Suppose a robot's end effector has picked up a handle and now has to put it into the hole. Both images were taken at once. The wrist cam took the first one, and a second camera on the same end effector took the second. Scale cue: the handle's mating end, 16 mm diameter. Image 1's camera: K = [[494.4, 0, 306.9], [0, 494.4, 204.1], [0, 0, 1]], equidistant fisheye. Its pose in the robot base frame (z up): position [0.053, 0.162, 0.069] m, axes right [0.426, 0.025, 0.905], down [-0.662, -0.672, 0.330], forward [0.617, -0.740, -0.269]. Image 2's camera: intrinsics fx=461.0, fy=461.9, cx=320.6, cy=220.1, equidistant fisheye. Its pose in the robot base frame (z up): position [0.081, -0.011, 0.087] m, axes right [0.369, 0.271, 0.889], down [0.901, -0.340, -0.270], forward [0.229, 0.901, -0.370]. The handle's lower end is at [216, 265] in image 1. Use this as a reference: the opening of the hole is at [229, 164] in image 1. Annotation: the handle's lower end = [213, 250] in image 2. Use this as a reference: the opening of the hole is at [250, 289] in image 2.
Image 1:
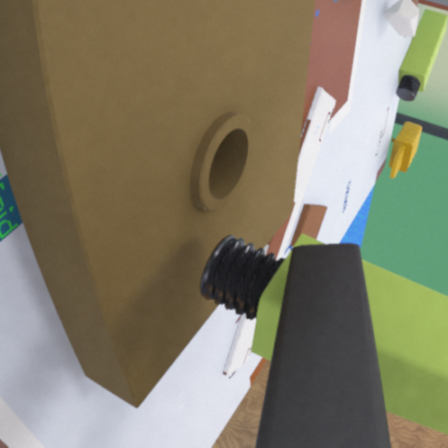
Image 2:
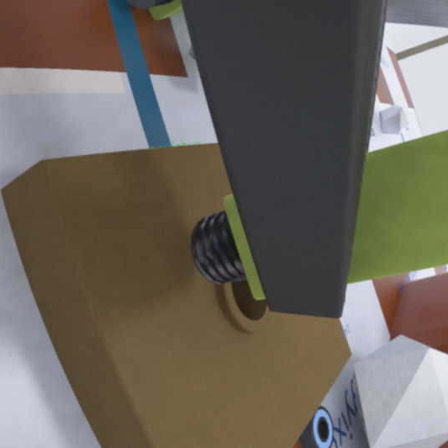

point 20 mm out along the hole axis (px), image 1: [310, 193]
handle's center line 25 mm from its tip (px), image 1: [319, 312]
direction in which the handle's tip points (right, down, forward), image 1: [-0.91, -0.38, 0.18]
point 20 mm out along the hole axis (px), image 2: [317, 273]
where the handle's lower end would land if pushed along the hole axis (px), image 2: [196, 255]
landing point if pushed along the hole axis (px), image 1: [197, 256]
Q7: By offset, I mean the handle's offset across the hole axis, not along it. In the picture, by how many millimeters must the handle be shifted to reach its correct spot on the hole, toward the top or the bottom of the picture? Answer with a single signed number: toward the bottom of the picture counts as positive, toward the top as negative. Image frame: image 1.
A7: -22 mm
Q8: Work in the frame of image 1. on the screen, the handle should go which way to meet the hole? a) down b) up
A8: b
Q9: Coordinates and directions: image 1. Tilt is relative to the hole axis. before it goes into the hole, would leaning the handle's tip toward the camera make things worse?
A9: yes
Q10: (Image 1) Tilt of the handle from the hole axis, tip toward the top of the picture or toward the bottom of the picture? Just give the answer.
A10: up
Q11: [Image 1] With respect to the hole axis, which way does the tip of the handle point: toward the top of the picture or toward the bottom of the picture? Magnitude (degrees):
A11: 2 degrees up
